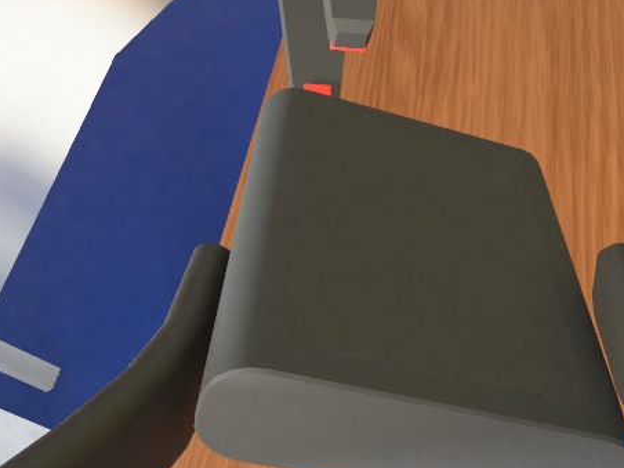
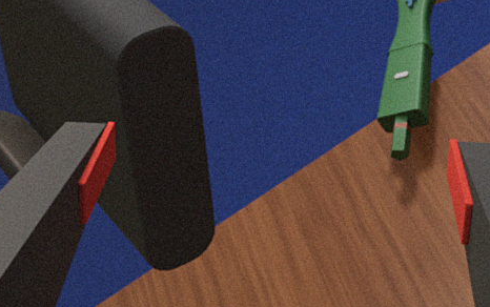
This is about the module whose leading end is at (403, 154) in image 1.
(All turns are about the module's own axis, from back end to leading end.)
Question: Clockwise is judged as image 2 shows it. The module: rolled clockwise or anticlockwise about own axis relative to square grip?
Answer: anticlockwise

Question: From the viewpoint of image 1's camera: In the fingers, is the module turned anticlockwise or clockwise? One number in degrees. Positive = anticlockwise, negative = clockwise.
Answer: -18.4
